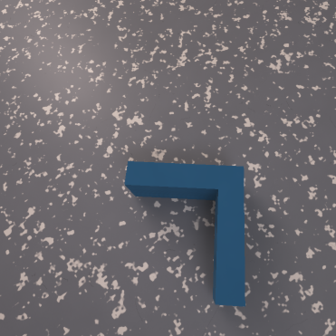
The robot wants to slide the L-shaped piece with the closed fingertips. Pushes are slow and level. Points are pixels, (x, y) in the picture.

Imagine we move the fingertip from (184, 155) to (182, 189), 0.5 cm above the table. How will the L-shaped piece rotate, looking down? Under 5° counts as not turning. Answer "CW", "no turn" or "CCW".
CCW
